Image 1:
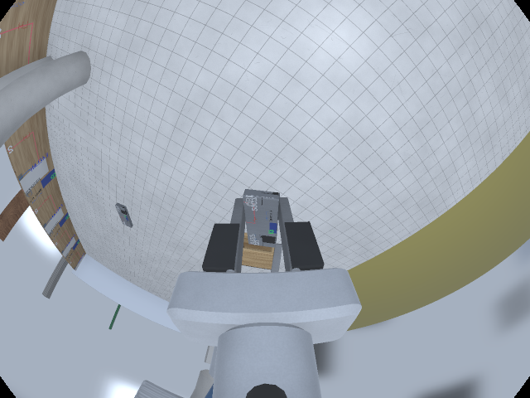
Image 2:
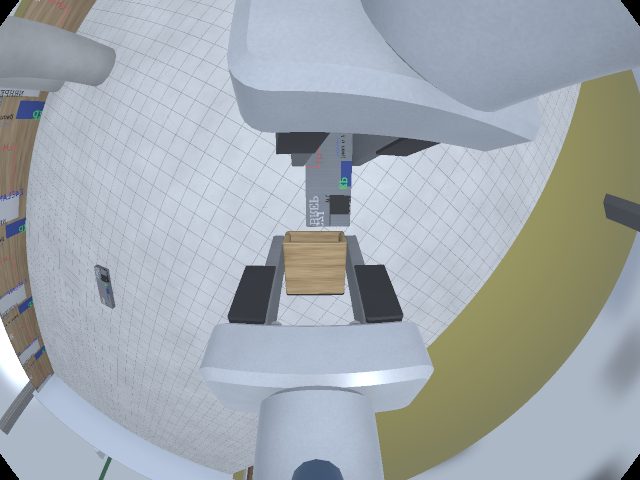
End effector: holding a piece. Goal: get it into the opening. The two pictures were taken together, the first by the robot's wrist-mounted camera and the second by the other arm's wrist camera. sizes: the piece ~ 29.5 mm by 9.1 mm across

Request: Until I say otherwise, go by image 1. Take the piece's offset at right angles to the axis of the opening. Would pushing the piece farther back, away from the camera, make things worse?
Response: No

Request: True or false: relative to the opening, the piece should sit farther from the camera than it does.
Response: True

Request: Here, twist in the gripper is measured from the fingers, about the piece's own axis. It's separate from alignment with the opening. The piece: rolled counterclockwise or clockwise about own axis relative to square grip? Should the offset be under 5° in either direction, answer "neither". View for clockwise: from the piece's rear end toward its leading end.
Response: clockwise
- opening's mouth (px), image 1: [255, 242]
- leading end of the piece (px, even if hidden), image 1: [262, 242]
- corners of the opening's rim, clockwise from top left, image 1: [242, 234], [272, 238], [270, 250], [238, 246]
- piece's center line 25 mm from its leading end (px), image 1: [262, 229]
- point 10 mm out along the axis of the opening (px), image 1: [255, 237]
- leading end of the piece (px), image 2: [327, 224]
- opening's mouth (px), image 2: [314, 236]
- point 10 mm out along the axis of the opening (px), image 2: [314, 223]
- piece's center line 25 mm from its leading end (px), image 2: [328, 189]
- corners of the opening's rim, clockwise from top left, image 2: [290, 232], [338, 232], [341, 240], [288, 241]
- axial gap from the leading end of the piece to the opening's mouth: 11 mm
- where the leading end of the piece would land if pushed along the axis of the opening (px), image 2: [327, 239]
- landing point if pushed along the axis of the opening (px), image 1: [262, 247]

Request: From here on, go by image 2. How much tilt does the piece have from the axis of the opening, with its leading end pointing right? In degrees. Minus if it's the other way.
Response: 0
